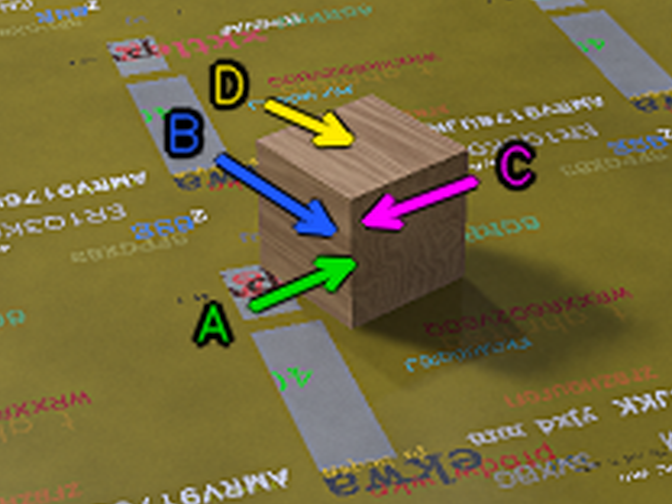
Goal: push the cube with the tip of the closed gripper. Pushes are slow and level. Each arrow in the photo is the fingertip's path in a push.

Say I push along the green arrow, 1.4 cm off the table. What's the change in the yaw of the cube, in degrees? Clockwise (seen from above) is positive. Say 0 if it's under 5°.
-22
